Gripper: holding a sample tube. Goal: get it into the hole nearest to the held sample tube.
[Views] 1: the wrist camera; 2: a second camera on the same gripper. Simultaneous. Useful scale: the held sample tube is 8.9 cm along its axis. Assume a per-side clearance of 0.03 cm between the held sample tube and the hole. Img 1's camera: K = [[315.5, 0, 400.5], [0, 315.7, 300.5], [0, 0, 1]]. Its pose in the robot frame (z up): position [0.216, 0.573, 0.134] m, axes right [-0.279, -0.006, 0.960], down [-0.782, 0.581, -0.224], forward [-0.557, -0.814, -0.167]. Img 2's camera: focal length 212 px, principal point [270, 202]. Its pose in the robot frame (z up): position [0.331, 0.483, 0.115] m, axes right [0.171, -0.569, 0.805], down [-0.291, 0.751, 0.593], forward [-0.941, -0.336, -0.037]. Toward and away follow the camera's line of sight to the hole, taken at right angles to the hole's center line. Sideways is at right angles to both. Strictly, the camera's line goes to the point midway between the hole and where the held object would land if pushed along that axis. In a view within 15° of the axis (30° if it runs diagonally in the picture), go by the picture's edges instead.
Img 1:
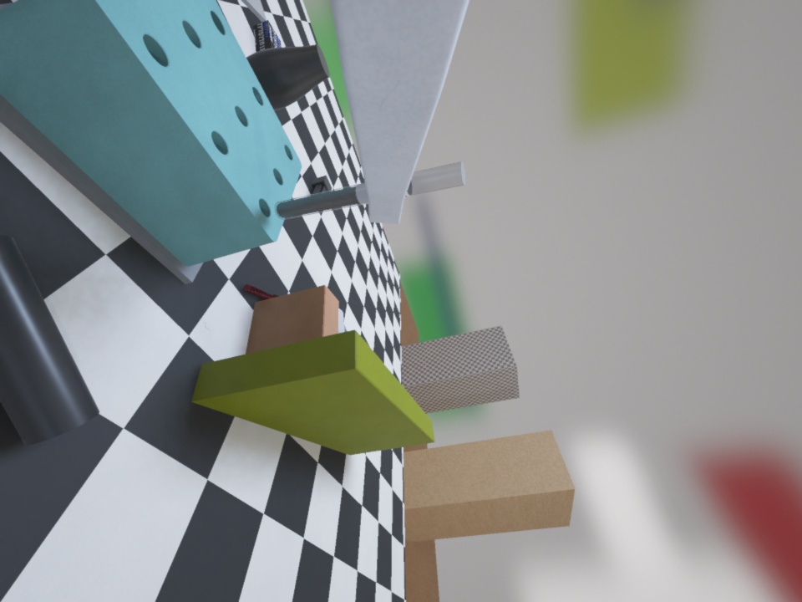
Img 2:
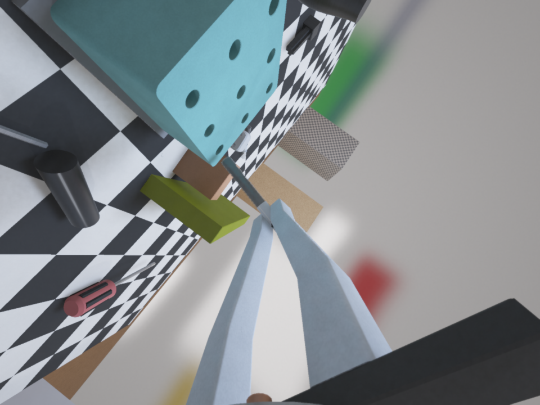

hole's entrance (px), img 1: [265, 207]
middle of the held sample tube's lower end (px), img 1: [280, 210]
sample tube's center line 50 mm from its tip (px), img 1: [372, 192]
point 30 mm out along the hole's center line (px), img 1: [321, 190]
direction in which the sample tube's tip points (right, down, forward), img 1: [-0.93, 0.05, 0.37]
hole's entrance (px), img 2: [219, 149]
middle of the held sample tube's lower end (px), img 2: [225, 159]
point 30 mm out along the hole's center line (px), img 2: [251, 173]
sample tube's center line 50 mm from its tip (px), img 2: [266, 210]
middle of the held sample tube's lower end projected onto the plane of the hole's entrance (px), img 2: [217, 154]
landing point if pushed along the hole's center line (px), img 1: [266, 215]
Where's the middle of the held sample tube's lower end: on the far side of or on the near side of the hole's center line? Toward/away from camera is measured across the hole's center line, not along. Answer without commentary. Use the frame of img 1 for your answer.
near side
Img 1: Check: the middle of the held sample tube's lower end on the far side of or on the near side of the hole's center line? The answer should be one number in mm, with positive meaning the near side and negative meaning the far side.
2.0
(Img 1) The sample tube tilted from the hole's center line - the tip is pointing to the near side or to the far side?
far side
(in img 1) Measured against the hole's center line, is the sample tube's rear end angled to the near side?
yes
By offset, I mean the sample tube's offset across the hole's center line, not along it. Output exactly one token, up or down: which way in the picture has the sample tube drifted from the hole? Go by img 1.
down
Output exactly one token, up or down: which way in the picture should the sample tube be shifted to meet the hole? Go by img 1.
up
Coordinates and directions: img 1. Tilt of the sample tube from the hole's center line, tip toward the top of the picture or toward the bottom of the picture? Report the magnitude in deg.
up, 4°
